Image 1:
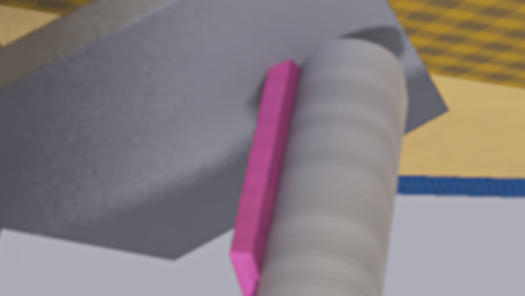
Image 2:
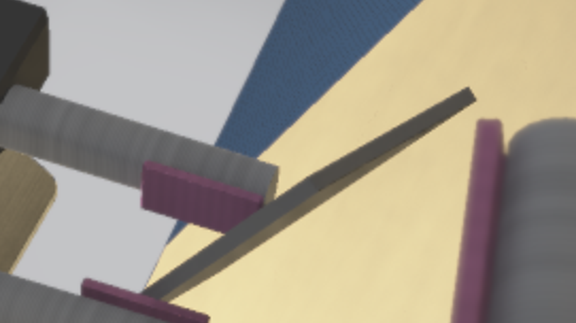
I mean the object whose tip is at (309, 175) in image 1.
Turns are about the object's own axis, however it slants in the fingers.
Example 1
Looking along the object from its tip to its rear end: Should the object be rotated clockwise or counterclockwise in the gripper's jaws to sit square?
counterclockwise

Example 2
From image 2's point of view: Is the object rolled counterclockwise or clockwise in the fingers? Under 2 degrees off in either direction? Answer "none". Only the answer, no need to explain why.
clockwise

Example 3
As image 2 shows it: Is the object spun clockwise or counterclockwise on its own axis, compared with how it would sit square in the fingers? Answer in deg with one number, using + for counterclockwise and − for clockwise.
-31
